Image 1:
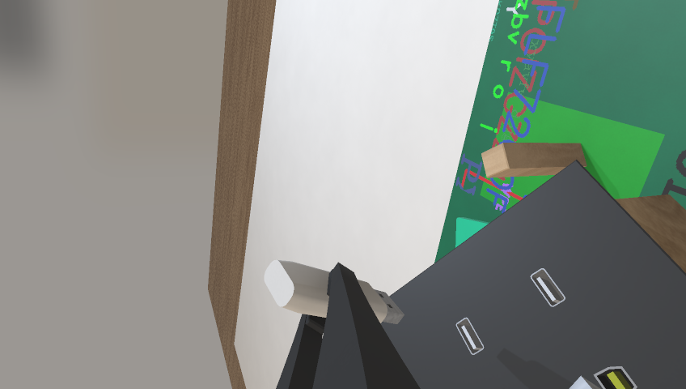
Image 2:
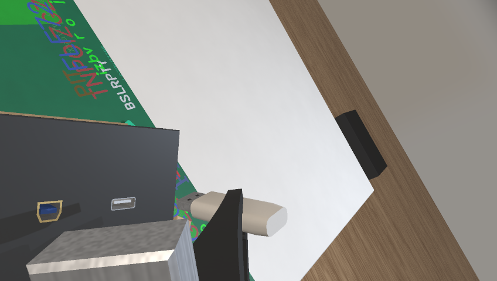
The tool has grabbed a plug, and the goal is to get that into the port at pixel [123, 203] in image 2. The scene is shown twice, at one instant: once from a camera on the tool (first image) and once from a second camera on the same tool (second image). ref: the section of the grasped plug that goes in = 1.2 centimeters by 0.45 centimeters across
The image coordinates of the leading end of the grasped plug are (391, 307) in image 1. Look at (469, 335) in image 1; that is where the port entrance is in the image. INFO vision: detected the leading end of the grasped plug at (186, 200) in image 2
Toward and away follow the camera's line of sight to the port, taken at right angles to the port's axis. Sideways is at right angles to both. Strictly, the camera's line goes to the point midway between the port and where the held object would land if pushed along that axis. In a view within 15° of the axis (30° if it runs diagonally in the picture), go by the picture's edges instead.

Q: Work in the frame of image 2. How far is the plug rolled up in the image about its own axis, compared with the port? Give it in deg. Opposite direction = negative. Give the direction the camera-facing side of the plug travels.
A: -16.8

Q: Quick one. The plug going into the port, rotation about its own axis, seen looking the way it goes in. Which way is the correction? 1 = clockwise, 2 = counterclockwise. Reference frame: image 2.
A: 1

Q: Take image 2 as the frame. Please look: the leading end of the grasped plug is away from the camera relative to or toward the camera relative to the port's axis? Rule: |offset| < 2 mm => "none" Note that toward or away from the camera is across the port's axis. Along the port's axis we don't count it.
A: Away

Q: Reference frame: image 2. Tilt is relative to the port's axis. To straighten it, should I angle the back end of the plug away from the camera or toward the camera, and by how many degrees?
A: Toward the camera, 1.9 degrees

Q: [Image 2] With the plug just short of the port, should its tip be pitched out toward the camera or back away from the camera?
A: Back away from the camera

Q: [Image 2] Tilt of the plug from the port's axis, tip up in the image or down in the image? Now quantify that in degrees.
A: 1.8 degrees down

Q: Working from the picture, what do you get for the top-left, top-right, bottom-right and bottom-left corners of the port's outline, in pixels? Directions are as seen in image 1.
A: (456, 324), (466, 318), (483, 347), (472, 354)

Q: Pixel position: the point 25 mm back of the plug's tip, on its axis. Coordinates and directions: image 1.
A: (345, 297)

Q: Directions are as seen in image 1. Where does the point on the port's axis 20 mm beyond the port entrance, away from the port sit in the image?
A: (445, 332)

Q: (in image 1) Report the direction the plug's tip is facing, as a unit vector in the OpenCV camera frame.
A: [0.67, 0.31, 0.68]

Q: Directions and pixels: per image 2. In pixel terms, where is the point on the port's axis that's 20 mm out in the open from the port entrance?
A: (143, 211)

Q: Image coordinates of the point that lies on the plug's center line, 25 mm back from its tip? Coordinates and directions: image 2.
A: (223, 208)

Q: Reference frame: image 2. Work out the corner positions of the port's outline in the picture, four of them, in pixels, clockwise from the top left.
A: (112, 199), (134, 197), (134, 207), (111, 209)

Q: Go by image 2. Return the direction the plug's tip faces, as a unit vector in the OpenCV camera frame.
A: [-0.78, -0.04, 0.63]

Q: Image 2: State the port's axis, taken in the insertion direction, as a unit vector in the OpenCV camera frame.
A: [-0.75, -0.05, 0.66]

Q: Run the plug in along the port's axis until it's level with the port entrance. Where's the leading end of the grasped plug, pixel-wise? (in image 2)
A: (145, 188)

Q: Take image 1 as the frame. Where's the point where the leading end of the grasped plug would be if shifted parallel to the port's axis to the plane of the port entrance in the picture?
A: (440, 317)

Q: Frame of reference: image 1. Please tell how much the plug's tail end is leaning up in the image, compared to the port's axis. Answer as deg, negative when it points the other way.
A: +1.3

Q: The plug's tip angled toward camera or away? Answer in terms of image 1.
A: toward
